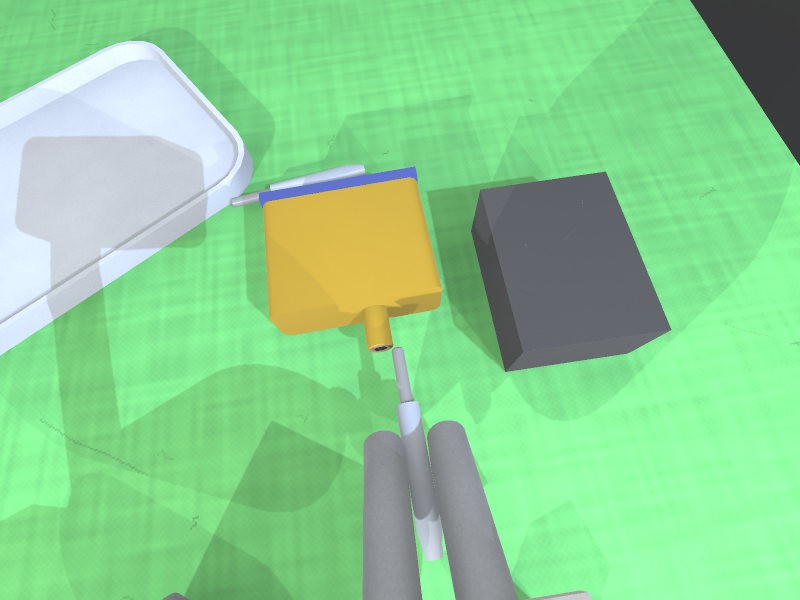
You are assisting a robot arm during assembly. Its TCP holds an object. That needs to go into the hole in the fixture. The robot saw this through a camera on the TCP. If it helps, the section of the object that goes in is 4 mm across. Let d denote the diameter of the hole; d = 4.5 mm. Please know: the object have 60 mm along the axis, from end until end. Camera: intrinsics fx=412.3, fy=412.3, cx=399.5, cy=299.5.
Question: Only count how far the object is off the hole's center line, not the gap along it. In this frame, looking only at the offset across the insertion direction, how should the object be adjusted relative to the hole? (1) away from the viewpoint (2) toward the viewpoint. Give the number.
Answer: 1
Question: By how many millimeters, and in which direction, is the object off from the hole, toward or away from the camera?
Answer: 2.4 mm toward the camera
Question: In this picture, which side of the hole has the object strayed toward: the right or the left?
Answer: It has strayed toward the right.
